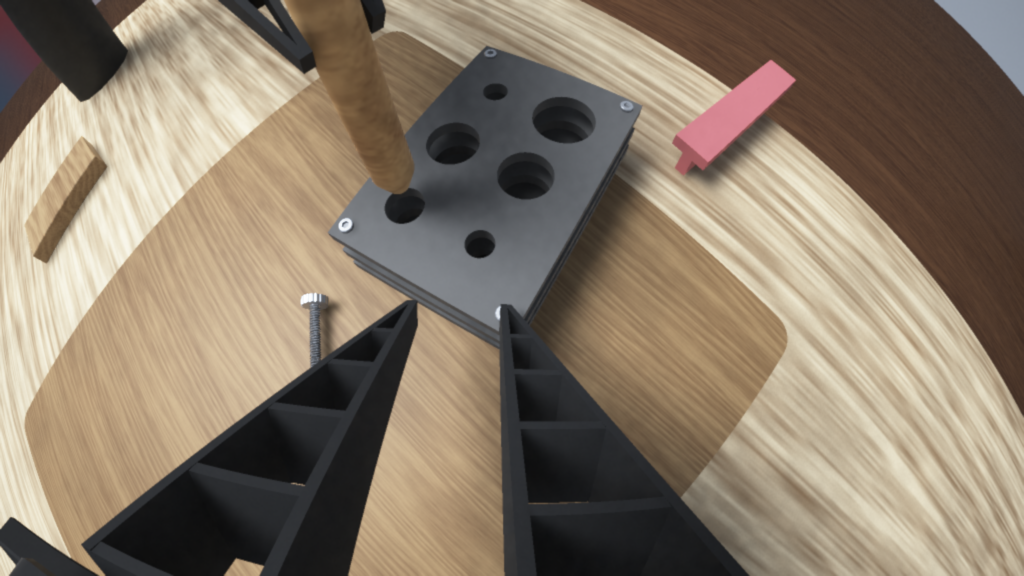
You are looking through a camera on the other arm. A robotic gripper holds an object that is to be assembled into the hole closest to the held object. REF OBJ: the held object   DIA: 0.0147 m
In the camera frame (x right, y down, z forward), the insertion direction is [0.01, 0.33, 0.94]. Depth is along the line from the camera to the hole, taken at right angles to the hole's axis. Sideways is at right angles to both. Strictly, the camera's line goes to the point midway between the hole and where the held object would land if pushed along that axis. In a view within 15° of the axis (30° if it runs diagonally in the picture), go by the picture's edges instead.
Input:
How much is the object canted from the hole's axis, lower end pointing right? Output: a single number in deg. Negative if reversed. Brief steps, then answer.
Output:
Lower end at (398, 184)
50 mm back along its center line: (354, 79)
If it were straight, that would be at (353, 78)
The difference has a component of 0.2 px right
At about 4.08 px/mm, that's 0.2 / 4.08 = 0.0 mm
Its top leans asin(0.0 / 50) = 0° that way
=> 0
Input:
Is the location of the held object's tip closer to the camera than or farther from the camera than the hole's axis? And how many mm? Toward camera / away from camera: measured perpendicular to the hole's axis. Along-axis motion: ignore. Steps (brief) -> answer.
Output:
Lower end at (398, 184), hole at (404, 205)
Gap along the axis ≈ 9.8 mm
Pushed straight in, it lands at (405, 199)
Its miss has a component of 5.1 px farther from the camera
Scale that way ≈ 2.29 px/mm
Offset = 5.1 / 2.29 = 2.2 mm
=> farther, 2.2 mm
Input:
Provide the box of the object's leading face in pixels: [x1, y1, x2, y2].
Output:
[388, 175, 409, 194]
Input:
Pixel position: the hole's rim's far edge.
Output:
(397, 190)
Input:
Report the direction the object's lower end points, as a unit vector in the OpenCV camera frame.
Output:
[0.01, 0.32, 0.95]
